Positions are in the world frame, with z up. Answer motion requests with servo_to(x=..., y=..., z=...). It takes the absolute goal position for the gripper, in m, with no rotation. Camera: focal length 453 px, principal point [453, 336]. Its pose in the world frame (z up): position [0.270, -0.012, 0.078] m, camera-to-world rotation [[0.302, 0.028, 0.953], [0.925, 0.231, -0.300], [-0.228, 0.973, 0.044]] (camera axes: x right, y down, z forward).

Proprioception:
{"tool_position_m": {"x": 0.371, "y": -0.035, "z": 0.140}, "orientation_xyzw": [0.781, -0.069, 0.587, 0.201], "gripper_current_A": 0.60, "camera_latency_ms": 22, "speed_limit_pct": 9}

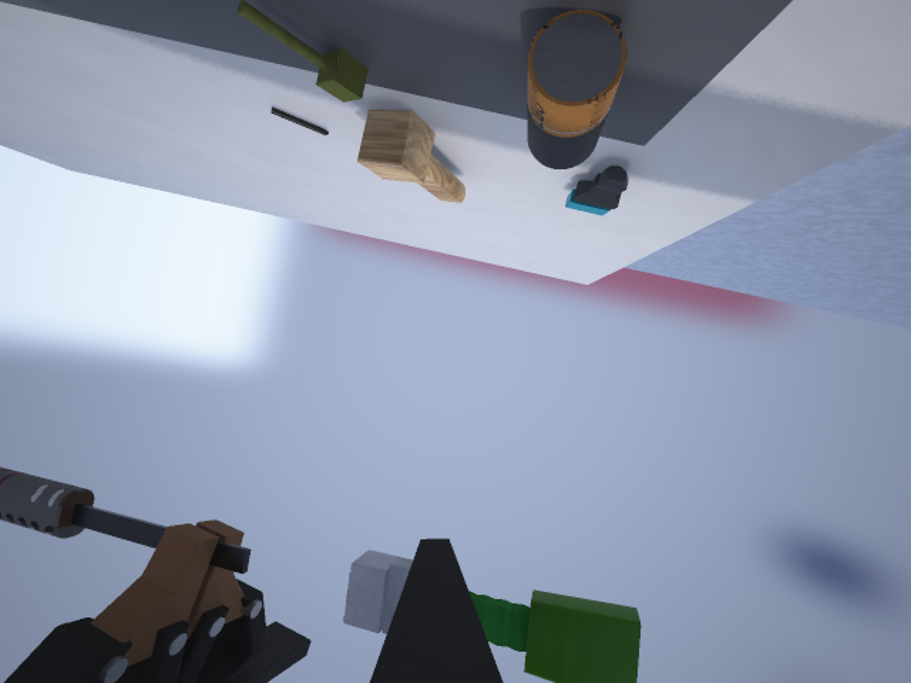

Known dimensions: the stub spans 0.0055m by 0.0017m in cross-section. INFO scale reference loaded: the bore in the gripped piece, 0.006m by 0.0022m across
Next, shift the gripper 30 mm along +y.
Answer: servo_to(x=0.371, y=-0.005, z=0.140)
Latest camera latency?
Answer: 22 ms
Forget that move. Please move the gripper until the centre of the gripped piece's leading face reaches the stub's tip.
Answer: servo_to(x=0.368, y=-0.063, z=0.144)
